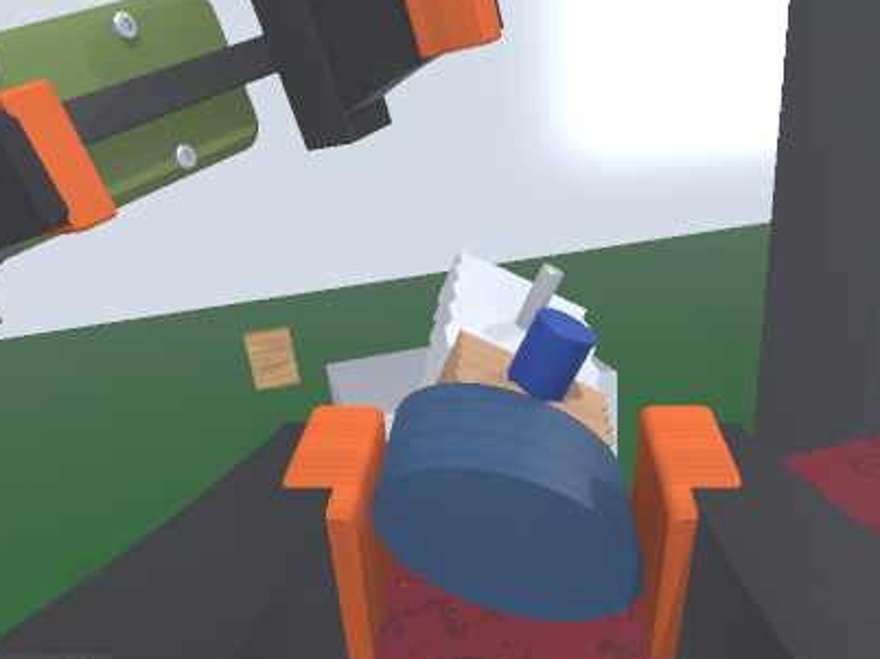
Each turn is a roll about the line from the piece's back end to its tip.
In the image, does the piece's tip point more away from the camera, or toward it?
Away
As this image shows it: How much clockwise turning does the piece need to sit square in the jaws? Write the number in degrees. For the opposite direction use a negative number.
-25
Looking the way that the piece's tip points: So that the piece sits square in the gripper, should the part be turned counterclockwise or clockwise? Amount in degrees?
Counterclockwise, 25 degrees
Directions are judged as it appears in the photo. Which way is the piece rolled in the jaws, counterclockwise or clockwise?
Clockwise
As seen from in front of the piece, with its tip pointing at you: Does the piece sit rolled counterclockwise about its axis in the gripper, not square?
Yes
